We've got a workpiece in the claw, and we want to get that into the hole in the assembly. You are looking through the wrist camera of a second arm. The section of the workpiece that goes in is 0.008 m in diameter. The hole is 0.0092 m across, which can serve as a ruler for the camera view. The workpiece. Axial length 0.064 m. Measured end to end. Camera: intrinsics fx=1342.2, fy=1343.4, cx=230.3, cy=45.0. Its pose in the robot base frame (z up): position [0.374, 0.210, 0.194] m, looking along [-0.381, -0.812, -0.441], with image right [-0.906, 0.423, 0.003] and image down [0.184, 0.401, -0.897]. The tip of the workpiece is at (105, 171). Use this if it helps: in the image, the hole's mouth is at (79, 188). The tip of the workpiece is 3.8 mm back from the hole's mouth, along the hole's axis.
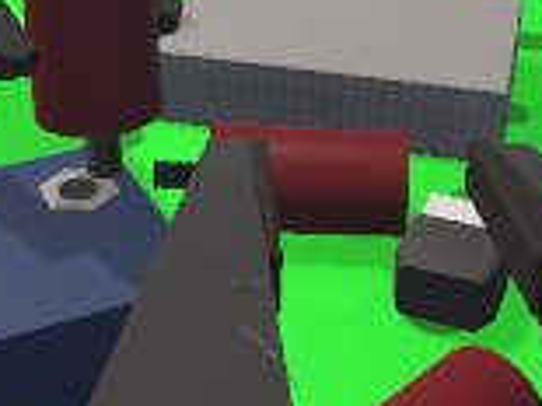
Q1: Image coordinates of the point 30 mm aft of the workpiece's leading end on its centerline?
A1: (92, 39)
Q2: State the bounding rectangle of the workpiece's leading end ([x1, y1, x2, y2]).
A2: [87, 163, 123, 179]
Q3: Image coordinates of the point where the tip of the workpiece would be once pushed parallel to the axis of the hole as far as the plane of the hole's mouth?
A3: (106, 186)
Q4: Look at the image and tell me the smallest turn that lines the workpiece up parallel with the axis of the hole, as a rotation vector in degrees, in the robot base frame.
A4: [-5, -1, 0]
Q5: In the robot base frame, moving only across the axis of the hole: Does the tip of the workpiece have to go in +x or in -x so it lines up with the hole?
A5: +x
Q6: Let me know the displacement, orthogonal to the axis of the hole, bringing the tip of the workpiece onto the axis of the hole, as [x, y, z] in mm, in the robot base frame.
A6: [5.6, -1.5, 0.0]
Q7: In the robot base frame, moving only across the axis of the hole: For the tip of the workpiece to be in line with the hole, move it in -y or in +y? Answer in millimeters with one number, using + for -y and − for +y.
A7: 2
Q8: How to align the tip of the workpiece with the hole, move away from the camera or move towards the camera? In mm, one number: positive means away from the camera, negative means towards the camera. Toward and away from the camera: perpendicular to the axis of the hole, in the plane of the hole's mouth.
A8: 0
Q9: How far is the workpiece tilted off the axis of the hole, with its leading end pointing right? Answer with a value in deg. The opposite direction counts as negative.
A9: 3
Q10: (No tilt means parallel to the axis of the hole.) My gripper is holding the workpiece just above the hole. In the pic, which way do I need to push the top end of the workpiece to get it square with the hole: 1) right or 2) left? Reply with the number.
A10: 1
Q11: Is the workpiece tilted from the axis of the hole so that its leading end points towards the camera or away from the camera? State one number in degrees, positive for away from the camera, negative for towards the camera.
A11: -5
